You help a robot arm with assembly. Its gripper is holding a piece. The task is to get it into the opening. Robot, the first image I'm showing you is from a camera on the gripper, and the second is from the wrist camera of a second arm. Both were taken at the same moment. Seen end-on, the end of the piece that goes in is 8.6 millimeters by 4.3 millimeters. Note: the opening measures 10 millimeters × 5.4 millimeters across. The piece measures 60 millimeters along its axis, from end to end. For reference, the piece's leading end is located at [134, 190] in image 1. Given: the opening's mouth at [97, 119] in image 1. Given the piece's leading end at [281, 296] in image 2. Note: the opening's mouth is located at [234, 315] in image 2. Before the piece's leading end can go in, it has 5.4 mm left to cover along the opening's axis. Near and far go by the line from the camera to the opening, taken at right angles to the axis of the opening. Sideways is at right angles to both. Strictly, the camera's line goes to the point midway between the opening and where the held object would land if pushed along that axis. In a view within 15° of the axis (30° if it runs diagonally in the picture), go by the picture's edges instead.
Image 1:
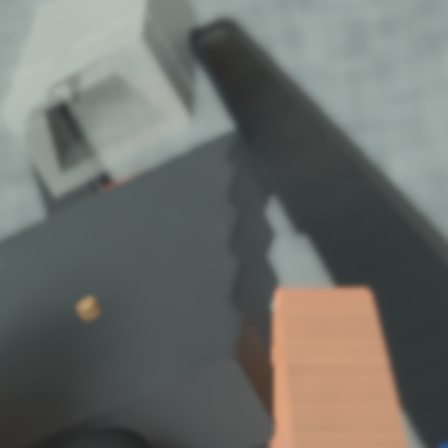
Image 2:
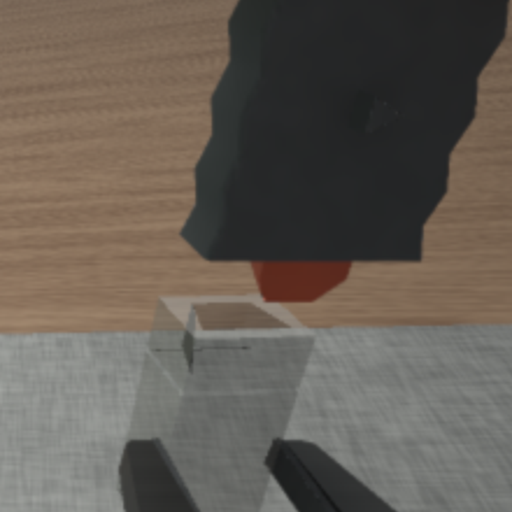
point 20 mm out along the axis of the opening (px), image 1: [76, 225]
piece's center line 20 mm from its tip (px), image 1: [120, 311]
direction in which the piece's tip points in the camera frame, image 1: [0.00, -0.34, 0.94]
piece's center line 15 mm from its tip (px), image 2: [322, 159]
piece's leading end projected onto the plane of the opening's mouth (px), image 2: [268, 341]
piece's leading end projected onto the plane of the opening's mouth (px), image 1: [137, 163]

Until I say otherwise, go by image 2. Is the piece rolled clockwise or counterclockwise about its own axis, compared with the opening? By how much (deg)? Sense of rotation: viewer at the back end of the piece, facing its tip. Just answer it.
2° clockwise

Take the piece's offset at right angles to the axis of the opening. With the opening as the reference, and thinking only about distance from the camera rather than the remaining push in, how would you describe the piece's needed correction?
Further from the camera

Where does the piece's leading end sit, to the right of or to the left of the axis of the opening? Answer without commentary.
right

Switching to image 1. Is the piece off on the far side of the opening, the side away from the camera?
Yes

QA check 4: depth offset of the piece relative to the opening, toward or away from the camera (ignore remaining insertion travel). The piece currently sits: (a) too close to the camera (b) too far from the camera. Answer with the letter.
b
